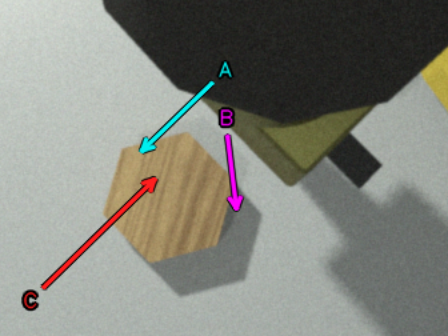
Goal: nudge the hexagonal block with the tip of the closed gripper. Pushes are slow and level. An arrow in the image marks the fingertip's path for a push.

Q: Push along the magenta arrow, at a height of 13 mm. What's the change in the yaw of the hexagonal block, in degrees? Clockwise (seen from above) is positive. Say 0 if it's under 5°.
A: 24
